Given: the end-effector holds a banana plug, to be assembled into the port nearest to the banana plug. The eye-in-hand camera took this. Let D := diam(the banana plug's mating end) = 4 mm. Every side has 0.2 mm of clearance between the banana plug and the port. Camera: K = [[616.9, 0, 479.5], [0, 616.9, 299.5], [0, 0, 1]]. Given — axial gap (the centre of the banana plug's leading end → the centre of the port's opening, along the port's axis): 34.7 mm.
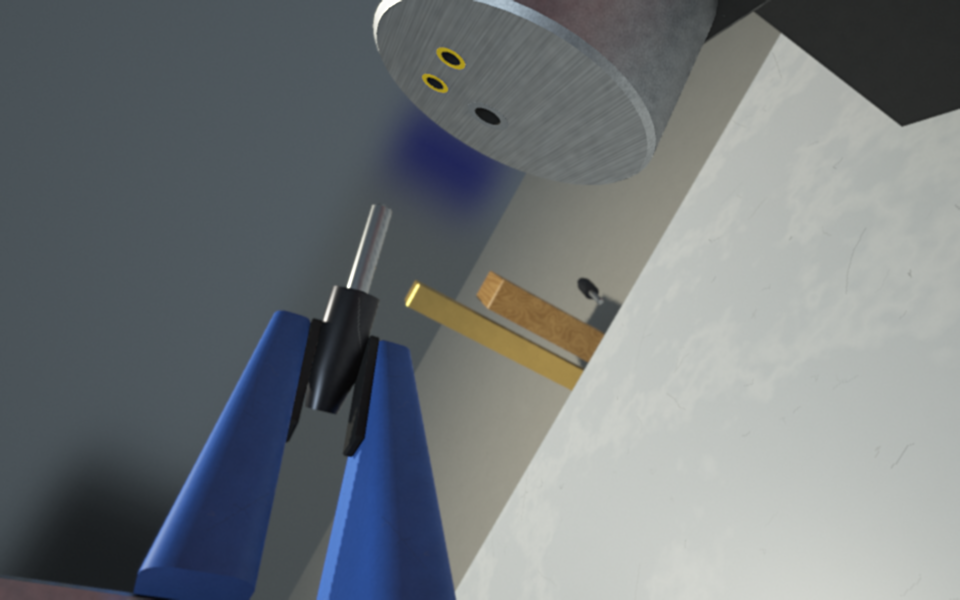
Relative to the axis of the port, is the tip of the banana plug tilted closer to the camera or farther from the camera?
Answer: Farther
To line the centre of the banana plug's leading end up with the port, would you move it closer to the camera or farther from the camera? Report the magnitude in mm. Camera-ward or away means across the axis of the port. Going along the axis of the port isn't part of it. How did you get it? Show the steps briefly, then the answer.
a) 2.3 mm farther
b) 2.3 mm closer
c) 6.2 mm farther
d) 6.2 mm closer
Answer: Tip at (383, 206), port at (450, 58)
Gap along the axis ≈ 34.7 mm
Pushed straight in, it lands at (460, 58)
Its miss has a component of 5.4 px closer to the camera
Scale that way ≈ 2.35 px/mm
Offset = 5.4 / 2.35 = 2.3 mm
So: a
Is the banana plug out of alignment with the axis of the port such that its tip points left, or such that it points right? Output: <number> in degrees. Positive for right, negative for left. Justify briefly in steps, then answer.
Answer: Tip at (383, 206)
30 mm back along its center line: (337, 355)
If it were straight, that would be at (309, 345)
The difference has a component of 28.8 px right
At about 5.51 px/mm, that's 28.8 / 5.51 = 5.2 mm
Its back end leans asin(5.2 / 30) = 10° that way, so its tip points left
So: -10
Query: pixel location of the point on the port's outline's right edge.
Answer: (460, 64)
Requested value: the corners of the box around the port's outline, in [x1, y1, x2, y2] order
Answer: [441, 51, 460, 65]
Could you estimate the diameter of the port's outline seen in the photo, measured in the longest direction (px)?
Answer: 22 px
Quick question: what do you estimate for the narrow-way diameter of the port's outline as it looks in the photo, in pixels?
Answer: 10 px
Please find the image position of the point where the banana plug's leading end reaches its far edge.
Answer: (382, 208)
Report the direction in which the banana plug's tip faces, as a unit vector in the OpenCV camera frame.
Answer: [0.25, -0.95, 0.21]
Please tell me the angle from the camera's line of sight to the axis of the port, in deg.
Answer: 63°
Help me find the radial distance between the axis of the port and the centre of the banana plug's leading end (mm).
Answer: 2.9 mm
